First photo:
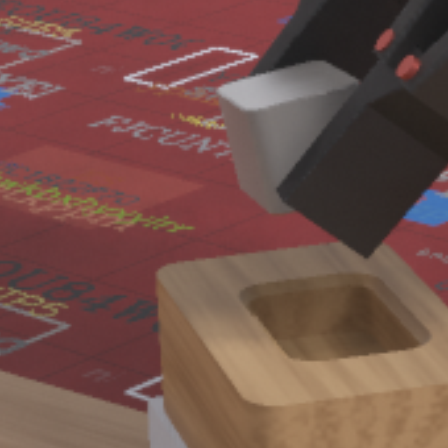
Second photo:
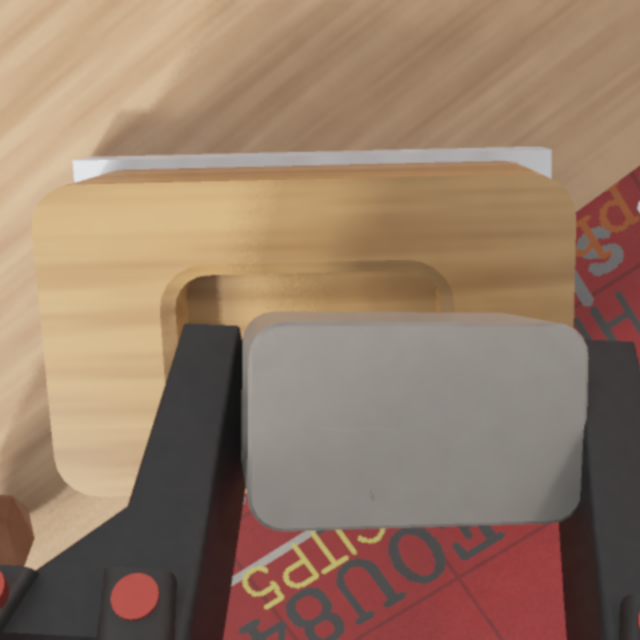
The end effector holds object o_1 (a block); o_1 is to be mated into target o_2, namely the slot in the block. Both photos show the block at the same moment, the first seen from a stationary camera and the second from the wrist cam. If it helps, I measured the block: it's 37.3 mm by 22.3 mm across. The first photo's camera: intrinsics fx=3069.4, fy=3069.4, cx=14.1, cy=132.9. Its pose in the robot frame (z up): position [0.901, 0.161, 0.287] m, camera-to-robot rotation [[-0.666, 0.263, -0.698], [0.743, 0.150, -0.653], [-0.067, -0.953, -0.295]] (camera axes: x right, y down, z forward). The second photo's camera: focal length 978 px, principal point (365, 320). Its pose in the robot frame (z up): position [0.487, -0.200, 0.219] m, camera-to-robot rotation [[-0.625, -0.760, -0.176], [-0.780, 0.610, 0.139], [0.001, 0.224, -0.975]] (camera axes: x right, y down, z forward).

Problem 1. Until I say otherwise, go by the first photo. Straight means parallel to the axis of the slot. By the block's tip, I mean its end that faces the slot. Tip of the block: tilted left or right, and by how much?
Right by 11°

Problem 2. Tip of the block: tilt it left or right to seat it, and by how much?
Left by 11°

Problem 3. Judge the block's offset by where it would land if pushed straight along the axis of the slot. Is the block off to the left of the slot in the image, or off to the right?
It's off to the left.

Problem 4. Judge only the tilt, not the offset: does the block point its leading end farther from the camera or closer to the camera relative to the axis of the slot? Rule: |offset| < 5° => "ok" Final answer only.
closer

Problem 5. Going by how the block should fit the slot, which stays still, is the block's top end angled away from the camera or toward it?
The top end is angled 7 degrees away from the camera.

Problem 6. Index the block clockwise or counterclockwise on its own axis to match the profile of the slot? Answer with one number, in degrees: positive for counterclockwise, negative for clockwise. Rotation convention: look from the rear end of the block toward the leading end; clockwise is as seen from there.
3

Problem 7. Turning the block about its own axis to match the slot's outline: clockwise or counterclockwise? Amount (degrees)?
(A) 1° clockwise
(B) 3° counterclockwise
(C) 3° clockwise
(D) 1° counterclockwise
B

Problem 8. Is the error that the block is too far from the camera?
Yes

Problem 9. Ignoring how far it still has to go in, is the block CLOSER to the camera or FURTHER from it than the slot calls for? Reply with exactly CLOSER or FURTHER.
FURTHER
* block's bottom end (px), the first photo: (310, 186)
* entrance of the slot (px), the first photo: (332, 315)
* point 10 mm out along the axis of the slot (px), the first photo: (330, 265)
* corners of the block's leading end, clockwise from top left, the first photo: (239, 186), (343, 158), (385, 186), (275, 217)
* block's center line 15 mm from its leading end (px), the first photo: (292, 111)
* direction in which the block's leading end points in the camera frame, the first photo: [0.25, 0.95, 0.16]
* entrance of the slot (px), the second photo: (308, 356)
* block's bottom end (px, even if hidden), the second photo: (388, 398)
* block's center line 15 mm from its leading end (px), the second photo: (412, 417)
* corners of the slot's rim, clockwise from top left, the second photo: (170, 278), (441, 272), (442, 432), (181, 438)
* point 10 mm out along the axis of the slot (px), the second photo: (305, 375)
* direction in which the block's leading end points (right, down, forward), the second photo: [-0.16, -0.06, 0.99]
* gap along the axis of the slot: 22 mm
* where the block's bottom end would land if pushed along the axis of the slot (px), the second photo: (384, 354)
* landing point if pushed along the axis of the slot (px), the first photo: (314, 295)

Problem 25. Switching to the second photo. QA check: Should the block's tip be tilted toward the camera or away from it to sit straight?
The tip should be tilted 10° toward the camera.
